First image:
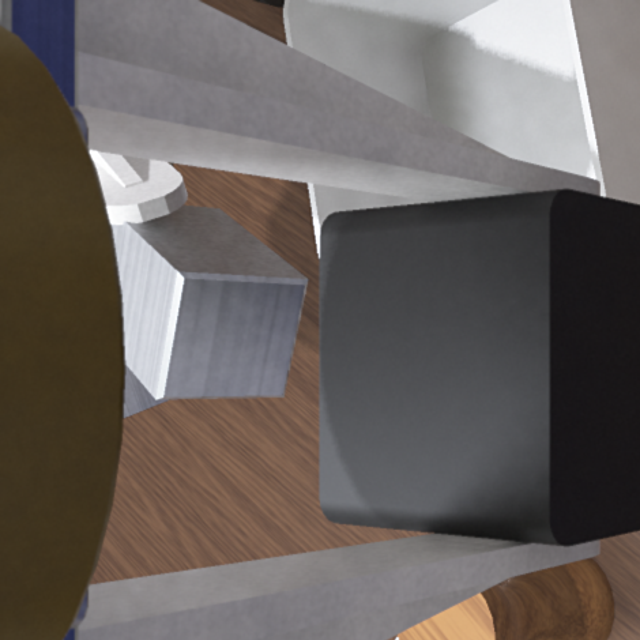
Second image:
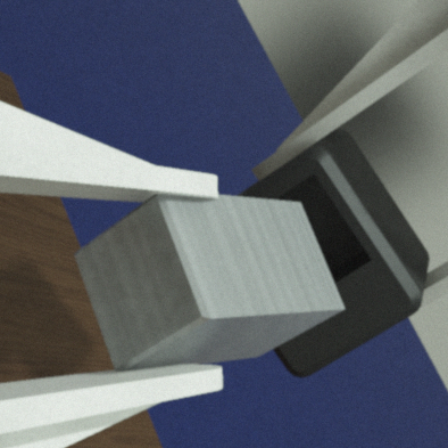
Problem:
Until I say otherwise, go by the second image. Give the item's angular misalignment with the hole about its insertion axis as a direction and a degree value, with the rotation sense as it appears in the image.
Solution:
clockwise 3 deg
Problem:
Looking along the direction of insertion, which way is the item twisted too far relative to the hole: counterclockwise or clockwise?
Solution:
clockwise
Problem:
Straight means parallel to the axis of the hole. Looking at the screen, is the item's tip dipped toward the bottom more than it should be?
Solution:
Yes
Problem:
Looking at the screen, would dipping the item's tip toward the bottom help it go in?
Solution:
No
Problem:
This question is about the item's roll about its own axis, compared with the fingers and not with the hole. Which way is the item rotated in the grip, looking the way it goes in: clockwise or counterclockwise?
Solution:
counterclockwise
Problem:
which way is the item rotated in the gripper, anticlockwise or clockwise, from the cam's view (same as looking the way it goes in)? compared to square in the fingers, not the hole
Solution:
anticlockwise
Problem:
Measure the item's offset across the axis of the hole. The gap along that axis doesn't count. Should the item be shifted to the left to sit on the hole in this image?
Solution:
Yes
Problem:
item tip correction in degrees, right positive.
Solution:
-25
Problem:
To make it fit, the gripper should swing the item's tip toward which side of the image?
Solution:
Left
